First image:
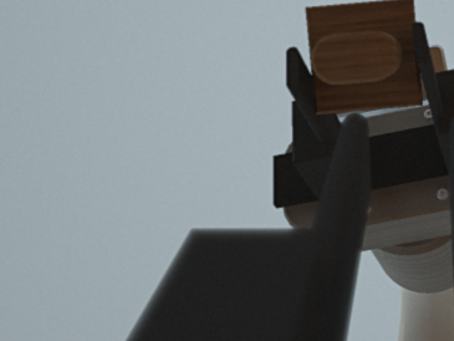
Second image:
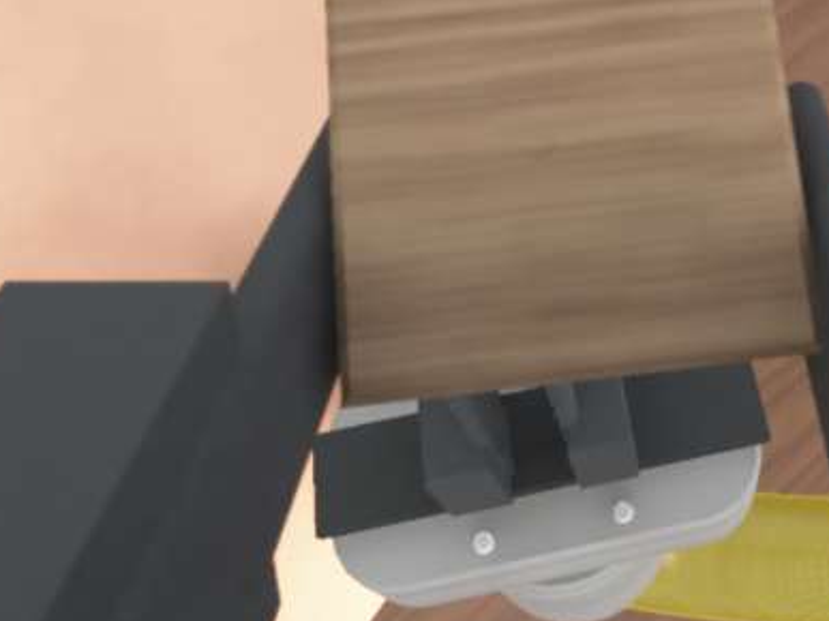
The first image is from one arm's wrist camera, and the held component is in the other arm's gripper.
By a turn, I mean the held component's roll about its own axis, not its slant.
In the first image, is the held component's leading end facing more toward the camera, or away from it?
Toward

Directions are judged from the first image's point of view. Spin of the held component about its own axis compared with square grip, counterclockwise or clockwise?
Clockwise

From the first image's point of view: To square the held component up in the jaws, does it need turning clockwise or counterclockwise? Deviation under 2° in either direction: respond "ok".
Counterclockwise

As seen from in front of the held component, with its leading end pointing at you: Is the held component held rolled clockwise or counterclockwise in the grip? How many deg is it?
6.3° clockwise

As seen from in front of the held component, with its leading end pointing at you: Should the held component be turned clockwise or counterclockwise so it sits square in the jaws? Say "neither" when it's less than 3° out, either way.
Counterclockwise
